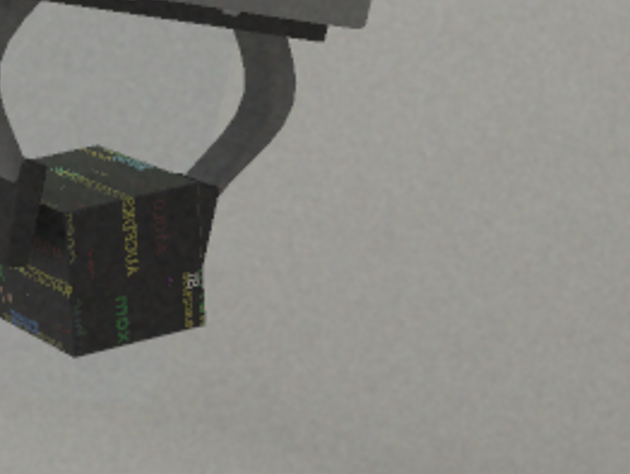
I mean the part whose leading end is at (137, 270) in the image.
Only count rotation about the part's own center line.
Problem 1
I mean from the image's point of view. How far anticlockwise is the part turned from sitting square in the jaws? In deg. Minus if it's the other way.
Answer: 18
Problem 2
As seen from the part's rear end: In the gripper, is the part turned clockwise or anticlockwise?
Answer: Clockwise
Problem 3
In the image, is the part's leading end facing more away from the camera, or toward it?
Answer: Toward
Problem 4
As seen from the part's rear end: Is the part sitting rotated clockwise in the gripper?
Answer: Yes
